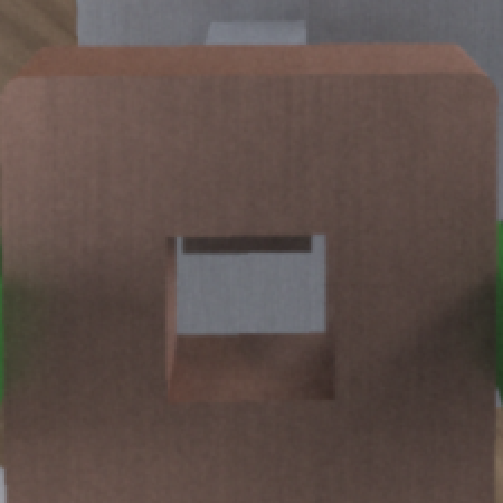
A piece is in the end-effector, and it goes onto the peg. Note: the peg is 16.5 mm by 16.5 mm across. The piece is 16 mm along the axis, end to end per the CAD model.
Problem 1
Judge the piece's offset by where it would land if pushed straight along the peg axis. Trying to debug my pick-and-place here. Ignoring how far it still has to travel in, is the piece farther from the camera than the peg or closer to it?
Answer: Farther
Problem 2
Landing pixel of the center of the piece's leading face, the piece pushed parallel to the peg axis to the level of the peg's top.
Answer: [254, 222]
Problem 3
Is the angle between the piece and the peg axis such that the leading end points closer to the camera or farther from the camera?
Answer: farther
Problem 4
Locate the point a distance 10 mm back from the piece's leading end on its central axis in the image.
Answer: [251, 296]
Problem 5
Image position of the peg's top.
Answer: [245, 190]
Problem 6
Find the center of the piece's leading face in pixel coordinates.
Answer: [251, 260]
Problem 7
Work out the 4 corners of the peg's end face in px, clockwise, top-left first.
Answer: [178, 127], [309, 125], [312, 252], [182, 254]
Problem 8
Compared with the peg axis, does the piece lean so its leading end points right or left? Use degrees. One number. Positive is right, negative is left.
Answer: -1.9
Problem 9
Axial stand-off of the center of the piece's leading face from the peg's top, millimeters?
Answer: 11 mm
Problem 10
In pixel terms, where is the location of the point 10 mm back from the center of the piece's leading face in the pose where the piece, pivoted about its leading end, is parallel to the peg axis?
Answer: [247, 300]
